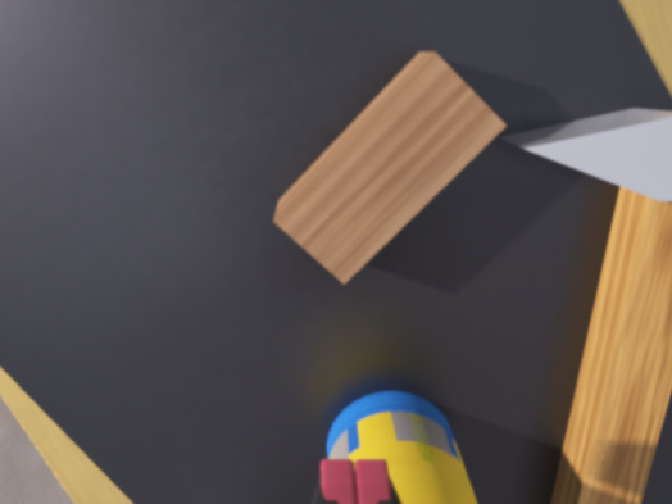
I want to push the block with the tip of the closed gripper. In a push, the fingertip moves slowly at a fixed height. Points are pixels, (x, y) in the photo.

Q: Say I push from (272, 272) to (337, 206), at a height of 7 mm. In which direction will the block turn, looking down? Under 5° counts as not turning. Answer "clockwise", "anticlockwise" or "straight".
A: straight
